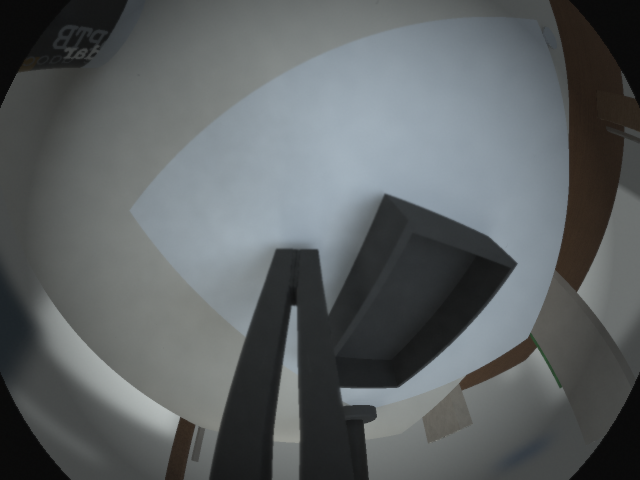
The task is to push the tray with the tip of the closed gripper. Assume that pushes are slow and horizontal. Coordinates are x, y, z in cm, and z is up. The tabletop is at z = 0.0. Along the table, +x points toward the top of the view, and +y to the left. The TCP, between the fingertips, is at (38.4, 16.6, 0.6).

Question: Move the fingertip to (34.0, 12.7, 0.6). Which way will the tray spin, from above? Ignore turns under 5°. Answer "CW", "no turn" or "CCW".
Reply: CCW
